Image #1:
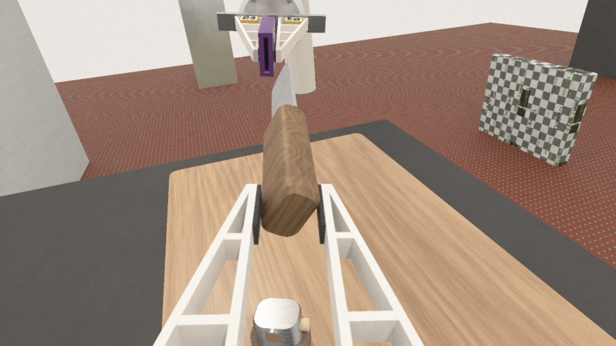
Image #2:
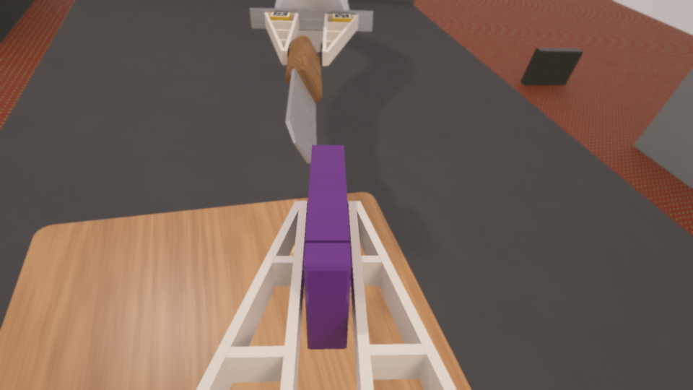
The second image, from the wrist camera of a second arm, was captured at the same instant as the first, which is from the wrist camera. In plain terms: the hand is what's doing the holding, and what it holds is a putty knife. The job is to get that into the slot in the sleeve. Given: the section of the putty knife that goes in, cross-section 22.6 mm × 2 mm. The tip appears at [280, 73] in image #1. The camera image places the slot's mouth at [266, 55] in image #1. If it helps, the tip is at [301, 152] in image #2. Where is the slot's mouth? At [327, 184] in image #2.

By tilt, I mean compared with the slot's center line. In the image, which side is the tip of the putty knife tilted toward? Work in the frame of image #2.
Right
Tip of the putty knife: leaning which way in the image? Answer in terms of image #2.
Right
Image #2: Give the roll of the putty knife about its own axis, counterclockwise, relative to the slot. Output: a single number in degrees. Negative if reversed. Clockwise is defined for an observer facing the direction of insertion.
-28
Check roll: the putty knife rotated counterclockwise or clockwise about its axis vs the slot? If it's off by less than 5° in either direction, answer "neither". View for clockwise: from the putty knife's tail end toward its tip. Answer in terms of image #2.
Clockwise
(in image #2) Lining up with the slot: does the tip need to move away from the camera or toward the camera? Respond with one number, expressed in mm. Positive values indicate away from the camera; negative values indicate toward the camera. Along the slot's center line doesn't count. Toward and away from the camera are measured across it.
-4.0
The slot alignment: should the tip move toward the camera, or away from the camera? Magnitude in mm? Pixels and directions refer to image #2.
Toward, 4.0 mm
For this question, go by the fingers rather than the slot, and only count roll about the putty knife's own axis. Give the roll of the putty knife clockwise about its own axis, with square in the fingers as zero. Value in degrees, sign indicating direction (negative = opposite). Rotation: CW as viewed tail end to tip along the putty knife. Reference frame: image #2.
28
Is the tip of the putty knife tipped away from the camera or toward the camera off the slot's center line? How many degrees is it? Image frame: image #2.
0°
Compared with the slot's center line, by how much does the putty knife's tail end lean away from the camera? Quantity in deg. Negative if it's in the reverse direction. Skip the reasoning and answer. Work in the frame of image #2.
0
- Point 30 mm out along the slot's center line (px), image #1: [263, 69]
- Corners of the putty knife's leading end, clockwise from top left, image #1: [283, 66], [285, 66], [277, 80], [276, 79]
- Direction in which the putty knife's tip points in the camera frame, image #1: [-0.09, -0.59, 0.80]
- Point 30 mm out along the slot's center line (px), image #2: [327, 142]
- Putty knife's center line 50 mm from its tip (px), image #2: [303, 103]
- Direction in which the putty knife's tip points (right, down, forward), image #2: [0.07, 0.59, -0.80]
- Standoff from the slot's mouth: 26.9 mm
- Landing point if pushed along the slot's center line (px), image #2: [296, 192]
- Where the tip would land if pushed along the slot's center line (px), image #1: [281, 60]
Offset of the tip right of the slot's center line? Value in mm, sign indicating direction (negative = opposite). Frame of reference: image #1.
10.9
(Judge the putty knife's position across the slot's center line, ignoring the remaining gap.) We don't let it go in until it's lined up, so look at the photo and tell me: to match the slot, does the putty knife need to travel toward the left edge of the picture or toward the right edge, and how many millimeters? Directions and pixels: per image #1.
Toward the left edge, 10.9 mm
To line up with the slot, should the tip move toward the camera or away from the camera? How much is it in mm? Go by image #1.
Toward, 1.9 mm
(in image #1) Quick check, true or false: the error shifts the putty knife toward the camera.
False
